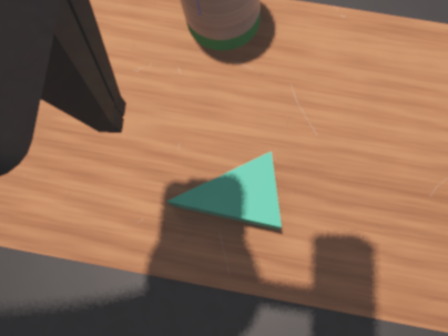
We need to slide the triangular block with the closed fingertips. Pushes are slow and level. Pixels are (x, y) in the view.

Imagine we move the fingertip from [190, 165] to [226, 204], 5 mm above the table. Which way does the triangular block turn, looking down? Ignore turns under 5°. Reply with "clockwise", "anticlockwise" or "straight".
anticlockwise
